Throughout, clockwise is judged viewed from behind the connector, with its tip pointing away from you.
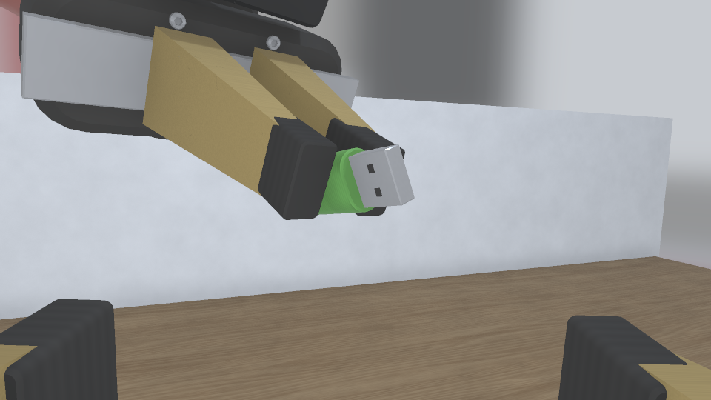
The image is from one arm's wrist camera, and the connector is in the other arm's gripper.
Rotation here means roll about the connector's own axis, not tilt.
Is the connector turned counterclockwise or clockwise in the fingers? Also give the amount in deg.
Clockwise, 20°
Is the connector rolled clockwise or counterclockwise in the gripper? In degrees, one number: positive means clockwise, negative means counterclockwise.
+20
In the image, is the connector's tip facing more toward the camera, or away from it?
Toward
